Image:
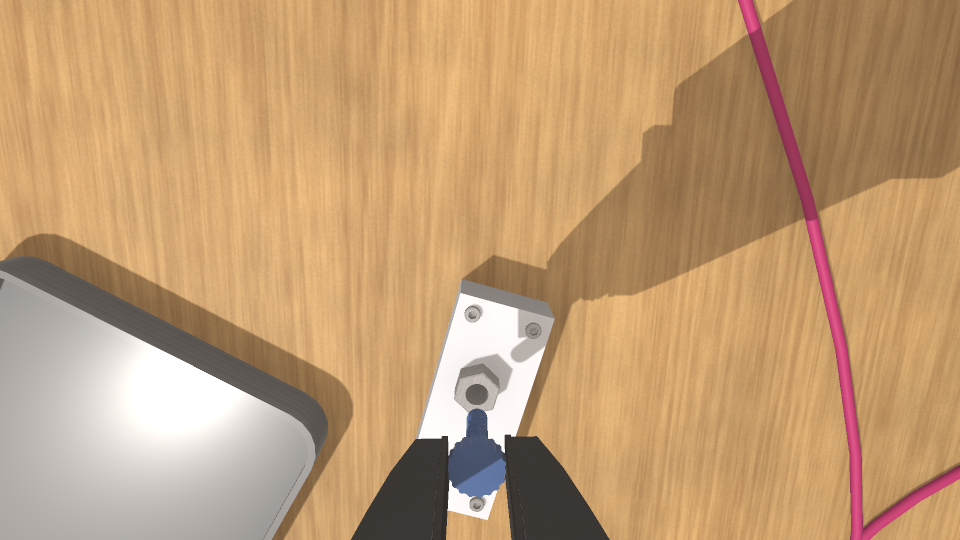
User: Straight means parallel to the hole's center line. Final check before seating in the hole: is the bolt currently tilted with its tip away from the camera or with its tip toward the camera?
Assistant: It is tilted with its tip 2° away from the camera.
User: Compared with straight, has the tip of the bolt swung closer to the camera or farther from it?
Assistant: farther
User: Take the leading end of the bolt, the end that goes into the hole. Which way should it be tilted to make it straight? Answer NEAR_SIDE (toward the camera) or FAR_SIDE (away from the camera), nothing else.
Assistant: NEAR_SIDE
